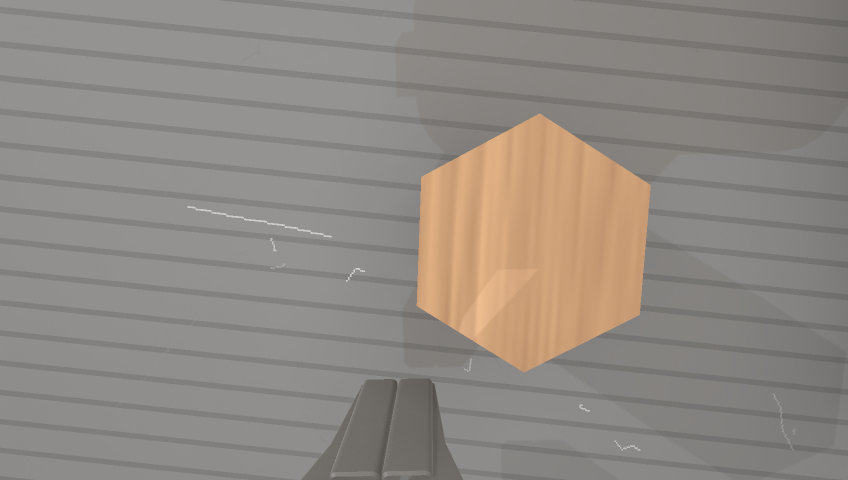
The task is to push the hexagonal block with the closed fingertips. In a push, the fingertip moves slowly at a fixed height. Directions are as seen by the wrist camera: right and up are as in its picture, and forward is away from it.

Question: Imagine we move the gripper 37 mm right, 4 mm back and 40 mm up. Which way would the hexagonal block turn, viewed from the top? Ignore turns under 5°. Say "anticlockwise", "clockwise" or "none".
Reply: anticlockwise

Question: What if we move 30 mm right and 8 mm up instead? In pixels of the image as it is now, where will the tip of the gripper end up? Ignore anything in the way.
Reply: (512, 385)

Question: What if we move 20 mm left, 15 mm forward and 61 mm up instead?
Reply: (333, 192)

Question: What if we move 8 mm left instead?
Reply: (368, 416)

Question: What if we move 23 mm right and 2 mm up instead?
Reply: (484, 409)
